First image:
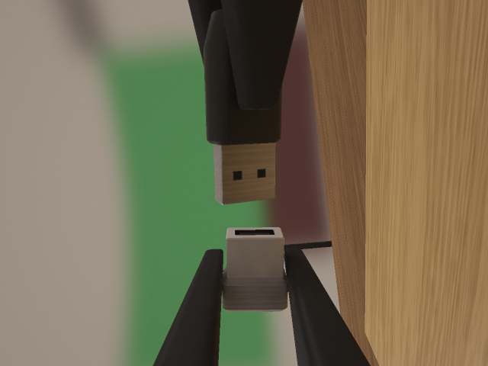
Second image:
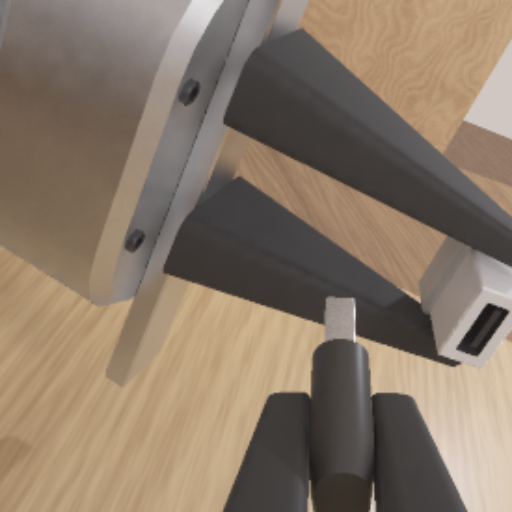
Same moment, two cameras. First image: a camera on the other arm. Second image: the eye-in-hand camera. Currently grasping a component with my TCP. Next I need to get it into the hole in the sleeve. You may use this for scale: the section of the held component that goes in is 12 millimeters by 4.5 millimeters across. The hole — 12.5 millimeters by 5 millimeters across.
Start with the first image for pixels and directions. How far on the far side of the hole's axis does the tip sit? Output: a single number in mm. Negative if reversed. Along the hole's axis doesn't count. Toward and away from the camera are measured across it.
-31.8

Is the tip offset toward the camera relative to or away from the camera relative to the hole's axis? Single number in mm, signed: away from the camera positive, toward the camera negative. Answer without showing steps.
-31.8

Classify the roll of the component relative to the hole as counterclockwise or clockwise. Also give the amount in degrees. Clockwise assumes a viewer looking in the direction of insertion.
Counterclockwise, 24 deg

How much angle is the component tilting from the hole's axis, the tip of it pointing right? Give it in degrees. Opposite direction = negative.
0

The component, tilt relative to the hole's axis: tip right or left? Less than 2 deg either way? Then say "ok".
ok
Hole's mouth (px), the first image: [254, 232]
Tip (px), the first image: [245, 199]
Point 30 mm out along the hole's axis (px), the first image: [254, 136]
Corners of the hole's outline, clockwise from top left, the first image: [235, 229], [273, 229], [275, 234], [234, 235]
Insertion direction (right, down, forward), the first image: [0.00, 0.98, 0.19]
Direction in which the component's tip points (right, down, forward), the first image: [0.01, 0.98, 0.20]
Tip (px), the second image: [339, 326]
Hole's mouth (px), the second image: [482, 330]
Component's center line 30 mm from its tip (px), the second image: [341, 472]
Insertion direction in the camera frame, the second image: [0.00, -0.55, 0.84]
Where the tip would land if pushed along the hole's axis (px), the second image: [337, 261]
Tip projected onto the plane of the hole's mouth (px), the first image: [245, 281]

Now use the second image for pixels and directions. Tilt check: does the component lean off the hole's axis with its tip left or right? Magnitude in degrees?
Right, 1 deg

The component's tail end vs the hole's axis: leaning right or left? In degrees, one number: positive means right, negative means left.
-1

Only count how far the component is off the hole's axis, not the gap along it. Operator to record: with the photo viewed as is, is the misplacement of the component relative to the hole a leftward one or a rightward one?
Leftward

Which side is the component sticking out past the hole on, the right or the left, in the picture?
left
